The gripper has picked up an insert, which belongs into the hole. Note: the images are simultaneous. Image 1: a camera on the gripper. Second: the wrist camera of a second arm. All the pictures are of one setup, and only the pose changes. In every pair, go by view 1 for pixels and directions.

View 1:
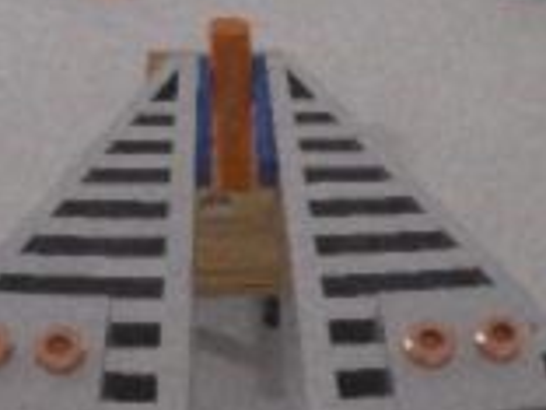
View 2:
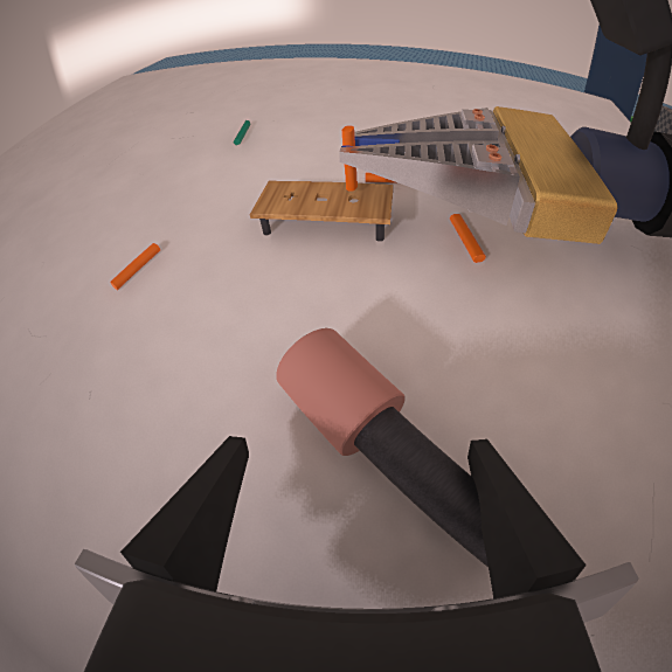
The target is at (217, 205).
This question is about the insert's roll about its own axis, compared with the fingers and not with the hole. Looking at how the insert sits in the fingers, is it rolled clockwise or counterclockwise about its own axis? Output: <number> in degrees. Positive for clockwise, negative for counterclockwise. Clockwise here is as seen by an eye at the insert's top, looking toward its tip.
17
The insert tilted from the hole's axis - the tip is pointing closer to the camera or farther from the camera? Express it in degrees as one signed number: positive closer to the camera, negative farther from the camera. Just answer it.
1
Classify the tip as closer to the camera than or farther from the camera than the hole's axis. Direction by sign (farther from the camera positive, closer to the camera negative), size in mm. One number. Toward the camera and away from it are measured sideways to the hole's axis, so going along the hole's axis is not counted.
1

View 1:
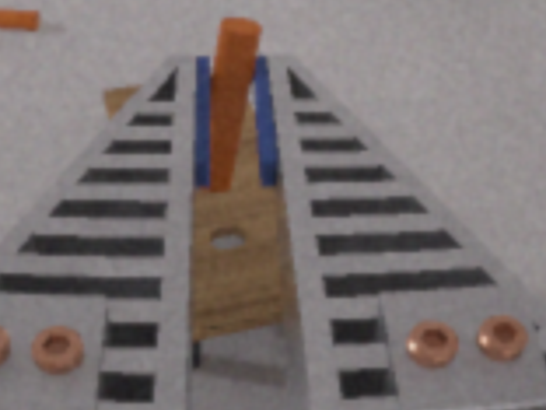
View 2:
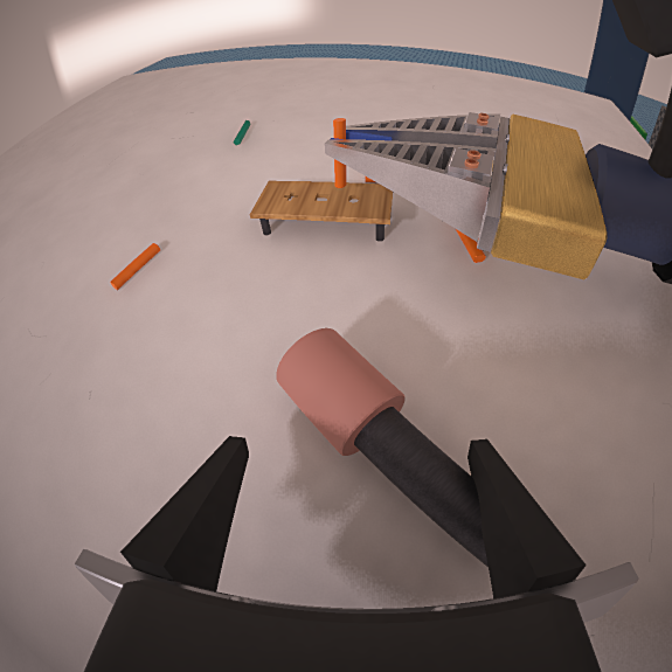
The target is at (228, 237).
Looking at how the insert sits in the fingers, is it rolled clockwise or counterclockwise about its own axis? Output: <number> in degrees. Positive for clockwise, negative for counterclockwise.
0
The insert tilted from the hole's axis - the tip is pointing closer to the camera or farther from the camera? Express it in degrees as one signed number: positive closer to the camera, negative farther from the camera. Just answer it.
2
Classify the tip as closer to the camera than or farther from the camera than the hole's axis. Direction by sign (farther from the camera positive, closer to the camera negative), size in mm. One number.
6

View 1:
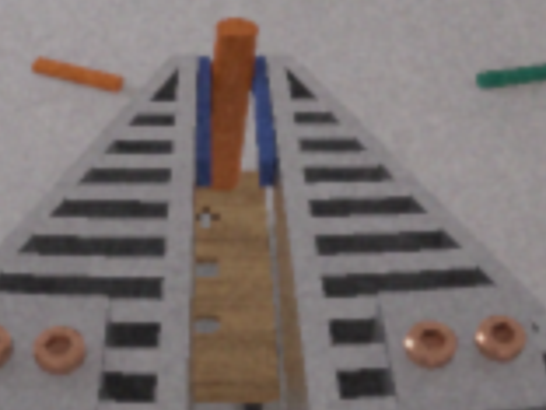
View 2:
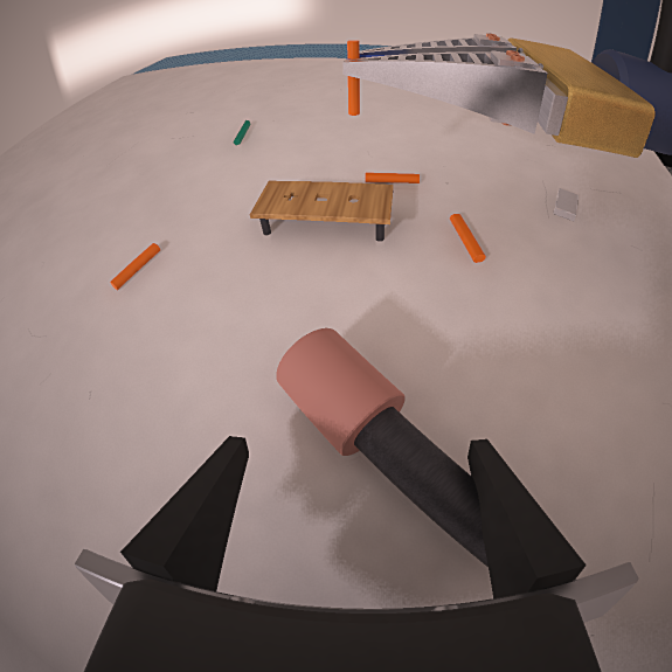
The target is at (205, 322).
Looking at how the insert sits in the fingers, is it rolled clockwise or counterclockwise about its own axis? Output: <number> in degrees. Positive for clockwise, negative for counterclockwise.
-6
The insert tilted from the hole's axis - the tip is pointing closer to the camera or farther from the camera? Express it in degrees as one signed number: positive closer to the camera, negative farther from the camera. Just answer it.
0
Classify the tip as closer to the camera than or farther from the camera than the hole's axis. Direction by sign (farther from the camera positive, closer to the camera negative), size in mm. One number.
-1

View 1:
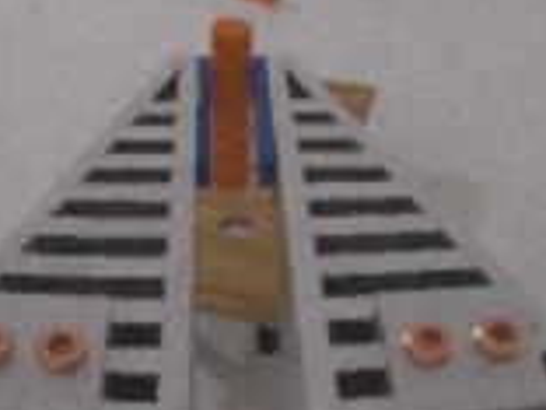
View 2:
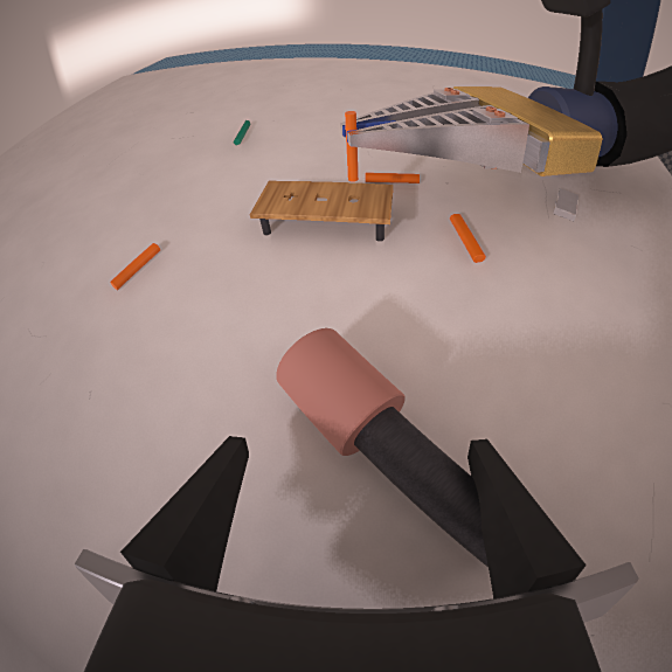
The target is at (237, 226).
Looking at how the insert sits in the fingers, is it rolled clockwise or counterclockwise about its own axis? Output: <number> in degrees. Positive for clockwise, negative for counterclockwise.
12
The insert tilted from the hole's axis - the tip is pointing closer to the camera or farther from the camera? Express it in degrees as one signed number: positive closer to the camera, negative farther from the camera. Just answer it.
-1
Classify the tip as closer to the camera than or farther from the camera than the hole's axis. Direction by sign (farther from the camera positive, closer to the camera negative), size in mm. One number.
0
